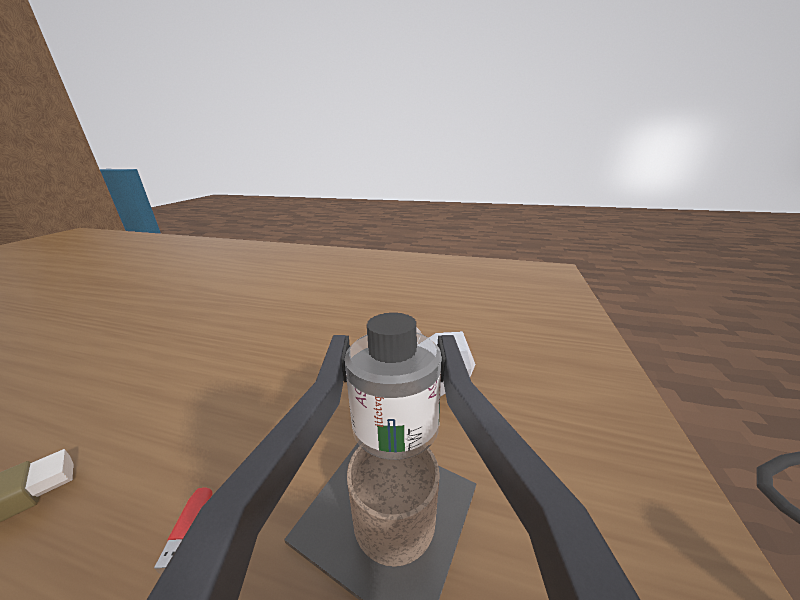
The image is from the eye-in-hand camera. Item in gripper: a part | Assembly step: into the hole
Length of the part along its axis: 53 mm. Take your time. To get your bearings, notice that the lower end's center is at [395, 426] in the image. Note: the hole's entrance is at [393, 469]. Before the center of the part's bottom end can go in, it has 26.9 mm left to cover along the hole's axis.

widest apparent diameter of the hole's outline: 85 px
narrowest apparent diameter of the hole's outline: 79 px
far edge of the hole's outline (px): [392, 434]
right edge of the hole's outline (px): [435, 468]
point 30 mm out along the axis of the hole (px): [392, 426]
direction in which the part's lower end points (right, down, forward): [0.03, 0.92, 0.39]
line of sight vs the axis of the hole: 34°
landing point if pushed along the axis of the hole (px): [396, 464]
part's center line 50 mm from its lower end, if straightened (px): [394, 334]
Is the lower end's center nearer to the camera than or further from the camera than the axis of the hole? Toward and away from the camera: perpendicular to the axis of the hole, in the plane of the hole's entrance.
further
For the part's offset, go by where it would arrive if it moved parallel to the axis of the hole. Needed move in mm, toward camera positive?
2.8 mm
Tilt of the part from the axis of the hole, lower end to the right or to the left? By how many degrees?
right, 1°
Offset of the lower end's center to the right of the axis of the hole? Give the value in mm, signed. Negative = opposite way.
+1.7
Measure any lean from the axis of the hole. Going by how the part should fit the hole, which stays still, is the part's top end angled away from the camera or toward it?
The top end is angled 5 degrees away from the camera.
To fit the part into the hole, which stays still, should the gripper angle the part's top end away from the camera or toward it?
Angle the top end 5 degrees toward the camera.
